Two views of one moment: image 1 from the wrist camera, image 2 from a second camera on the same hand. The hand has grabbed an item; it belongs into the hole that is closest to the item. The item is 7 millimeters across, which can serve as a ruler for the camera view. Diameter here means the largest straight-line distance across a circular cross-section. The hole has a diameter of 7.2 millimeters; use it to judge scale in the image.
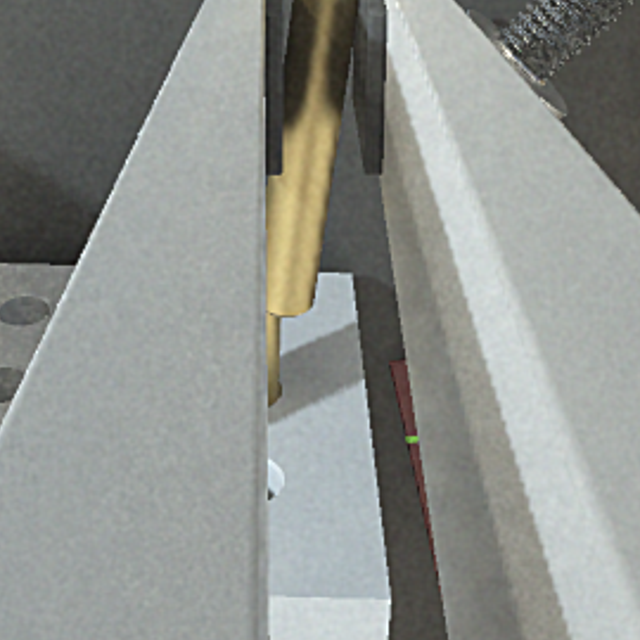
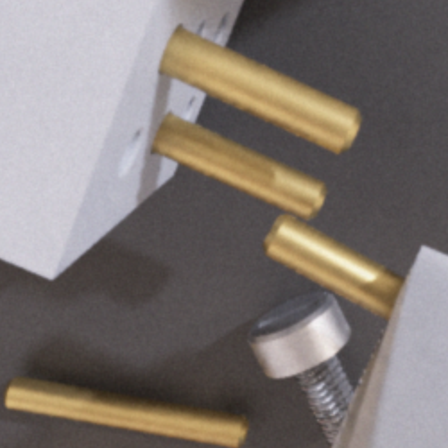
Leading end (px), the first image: (282, 305)
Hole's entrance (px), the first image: (250, 478)
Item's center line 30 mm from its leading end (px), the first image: (316, 63)
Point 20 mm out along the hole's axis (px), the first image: (255, 332)
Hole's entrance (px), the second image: (131, 152)
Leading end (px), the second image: (270, 230)
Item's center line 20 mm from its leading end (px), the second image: (385, 293)
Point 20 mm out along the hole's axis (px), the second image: (258, 208)
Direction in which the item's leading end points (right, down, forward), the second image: [-0.86, -0.48, -0.15]
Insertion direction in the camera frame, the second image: [-0.90, -0.41, -0.12]
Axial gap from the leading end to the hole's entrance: 2.28 cm
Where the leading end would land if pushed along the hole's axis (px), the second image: (127, 168)
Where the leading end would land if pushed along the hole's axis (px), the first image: (275, 471)
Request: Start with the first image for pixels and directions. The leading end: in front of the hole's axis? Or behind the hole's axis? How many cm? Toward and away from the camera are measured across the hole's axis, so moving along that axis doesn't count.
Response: Behind, 0.14 cm
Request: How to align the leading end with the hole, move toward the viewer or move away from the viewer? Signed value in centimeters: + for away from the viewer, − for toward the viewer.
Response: -0.14
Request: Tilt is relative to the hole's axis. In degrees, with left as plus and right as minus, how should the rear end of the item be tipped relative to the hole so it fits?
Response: +5°
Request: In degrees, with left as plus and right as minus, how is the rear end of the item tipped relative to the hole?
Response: -5°
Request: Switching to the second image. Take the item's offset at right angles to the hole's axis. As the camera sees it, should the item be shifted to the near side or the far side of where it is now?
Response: the near side
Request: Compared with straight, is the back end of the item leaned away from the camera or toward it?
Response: Away from the camera
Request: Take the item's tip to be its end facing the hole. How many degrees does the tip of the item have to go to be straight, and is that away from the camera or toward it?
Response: 2°, away from the camera
